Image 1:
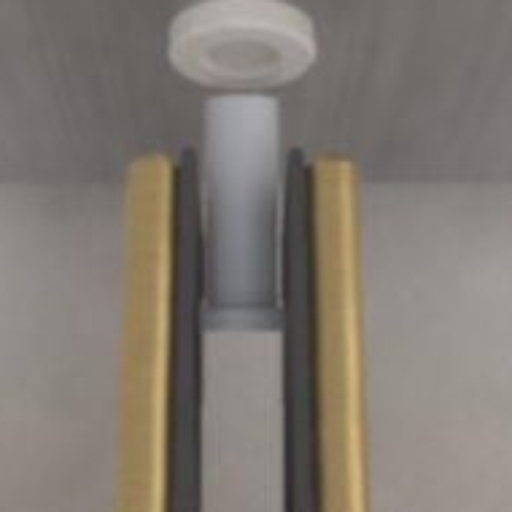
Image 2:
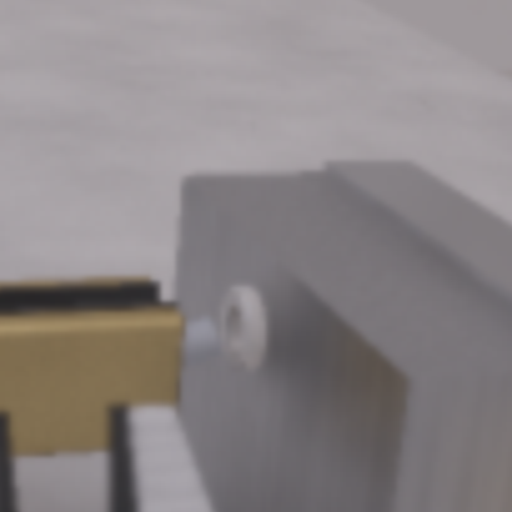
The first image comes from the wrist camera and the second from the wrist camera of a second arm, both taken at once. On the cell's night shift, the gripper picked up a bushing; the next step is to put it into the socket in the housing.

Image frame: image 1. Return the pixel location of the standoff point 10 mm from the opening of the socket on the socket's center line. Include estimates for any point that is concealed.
(242, 158)
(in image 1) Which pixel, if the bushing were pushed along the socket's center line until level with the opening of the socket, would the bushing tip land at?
(241, 65)
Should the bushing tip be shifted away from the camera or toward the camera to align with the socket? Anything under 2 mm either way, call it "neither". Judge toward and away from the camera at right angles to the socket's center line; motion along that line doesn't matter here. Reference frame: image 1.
neither
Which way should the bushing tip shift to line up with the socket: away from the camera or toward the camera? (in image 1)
Toward
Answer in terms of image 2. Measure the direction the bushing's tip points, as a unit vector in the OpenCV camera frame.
[0.94, -0.31, 0.15]
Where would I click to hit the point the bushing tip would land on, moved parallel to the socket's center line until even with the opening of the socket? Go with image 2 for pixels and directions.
(234, 335)
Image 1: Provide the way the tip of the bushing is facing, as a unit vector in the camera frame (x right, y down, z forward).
[0.00, -0.99, 0.11]
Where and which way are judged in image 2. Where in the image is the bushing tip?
(213, 336)
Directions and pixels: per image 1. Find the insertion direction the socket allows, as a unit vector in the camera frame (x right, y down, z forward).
[0.00, -0.92, 0.40]
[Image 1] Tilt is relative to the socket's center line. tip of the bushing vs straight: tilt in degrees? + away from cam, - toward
-17°
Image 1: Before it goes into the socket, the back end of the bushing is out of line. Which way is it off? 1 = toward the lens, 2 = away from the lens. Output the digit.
2
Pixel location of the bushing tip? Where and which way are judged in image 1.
(241, 100)
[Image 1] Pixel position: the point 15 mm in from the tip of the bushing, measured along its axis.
(242, 262)
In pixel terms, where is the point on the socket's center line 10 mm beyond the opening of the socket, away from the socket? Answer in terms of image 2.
(177, 331)
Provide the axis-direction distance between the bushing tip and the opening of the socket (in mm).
3.7
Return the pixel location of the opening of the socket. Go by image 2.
(234, 328)
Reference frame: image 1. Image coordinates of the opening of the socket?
(242, 59)
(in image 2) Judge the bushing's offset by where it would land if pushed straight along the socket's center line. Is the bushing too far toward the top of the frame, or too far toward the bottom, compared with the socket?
Too far toward the bottom
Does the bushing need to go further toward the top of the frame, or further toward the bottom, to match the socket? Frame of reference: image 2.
Further toward the top
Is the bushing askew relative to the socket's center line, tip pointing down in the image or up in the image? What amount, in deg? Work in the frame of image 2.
16° up
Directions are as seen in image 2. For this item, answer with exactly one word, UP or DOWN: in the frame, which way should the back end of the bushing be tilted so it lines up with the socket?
UP
